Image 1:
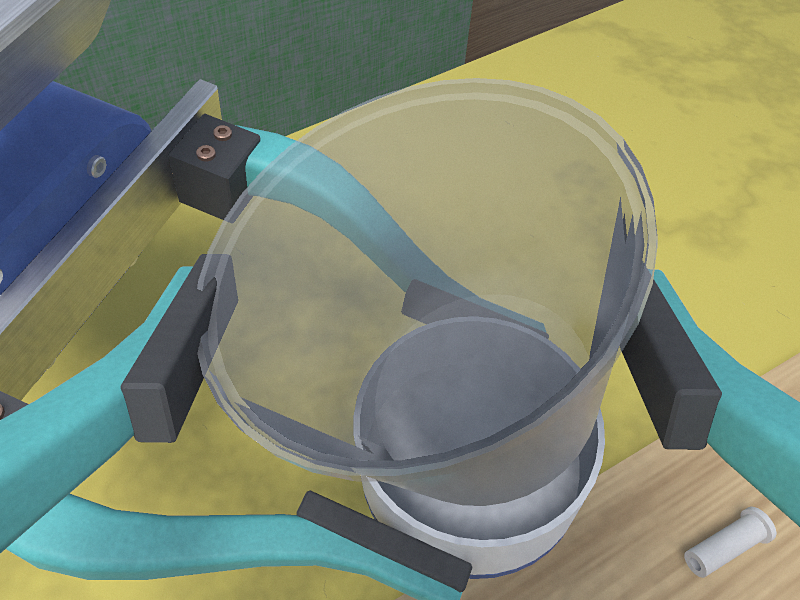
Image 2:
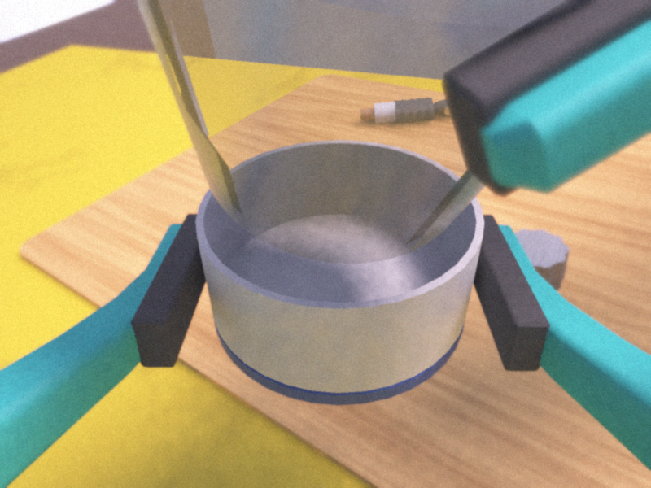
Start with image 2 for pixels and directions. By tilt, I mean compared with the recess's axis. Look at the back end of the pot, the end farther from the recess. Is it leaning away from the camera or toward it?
Toward it

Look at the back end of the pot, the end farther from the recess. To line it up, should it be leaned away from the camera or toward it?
Away

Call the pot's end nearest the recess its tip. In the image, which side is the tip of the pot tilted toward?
Left

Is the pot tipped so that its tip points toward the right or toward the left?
Its tip points toward the left.
